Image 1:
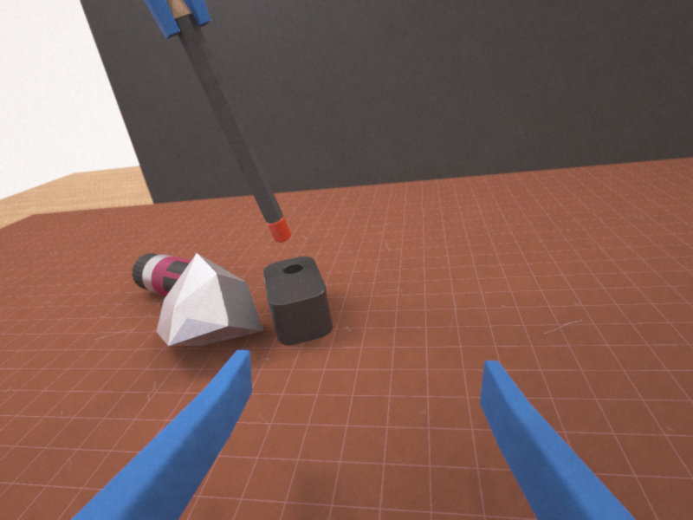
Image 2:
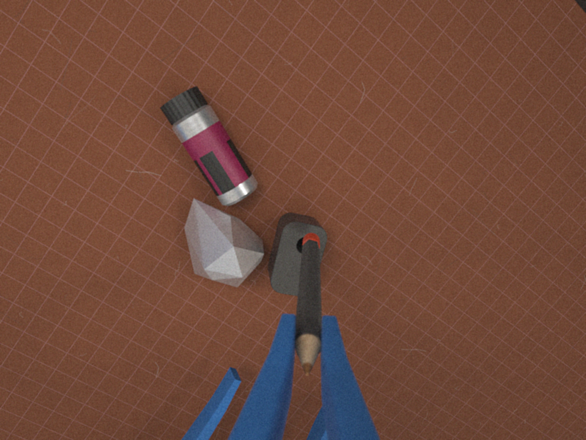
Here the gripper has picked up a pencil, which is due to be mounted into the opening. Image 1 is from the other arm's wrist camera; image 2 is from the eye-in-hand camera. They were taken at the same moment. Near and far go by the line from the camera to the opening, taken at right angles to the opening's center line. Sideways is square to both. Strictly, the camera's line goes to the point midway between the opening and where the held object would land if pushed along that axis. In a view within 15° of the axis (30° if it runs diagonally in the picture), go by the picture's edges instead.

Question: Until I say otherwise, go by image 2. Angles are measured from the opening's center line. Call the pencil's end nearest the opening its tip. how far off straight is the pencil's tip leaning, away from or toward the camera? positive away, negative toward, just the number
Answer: +6°
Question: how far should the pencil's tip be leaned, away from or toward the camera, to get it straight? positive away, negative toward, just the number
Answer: -6°
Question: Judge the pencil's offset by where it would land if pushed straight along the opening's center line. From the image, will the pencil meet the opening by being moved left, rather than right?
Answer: Yes
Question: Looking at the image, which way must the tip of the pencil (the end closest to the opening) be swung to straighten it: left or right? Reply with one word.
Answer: left
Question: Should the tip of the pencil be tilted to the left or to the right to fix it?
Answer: The tip should be tilted to the left.
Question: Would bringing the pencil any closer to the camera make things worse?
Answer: Yes
